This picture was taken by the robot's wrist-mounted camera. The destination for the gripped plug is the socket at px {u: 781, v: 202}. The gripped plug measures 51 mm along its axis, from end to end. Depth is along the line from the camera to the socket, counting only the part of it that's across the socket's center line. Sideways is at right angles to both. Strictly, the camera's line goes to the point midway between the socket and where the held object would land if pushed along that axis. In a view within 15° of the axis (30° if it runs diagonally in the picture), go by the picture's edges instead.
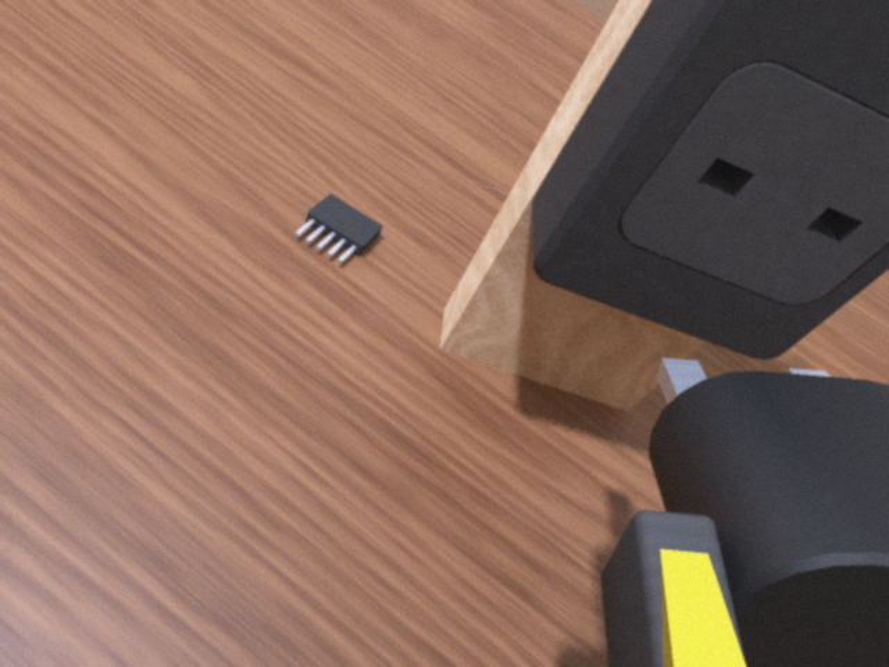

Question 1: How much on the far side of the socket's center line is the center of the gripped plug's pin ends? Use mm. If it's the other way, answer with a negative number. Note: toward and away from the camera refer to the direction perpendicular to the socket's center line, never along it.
20

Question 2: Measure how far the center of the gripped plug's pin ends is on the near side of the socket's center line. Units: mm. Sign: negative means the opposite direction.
-20

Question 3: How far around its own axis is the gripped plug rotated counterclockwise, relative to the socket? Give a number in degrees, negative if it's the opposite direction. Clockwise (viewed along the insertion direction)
20

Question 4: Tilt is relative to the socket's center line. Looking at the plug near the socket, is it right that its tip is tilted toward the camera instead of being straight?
No

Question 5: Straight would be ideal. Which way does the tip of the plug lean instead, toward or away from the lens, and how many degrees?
Away from the lens, 12°
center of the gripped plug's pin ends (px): [738, 372]
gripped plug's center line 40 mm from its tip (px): [847, 559]
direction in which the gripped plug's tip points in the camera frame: [0.07, -0.52, 0.85]
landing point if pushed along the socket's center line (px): [719, 313]
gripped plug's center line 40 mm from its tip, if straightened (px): [812, 601]
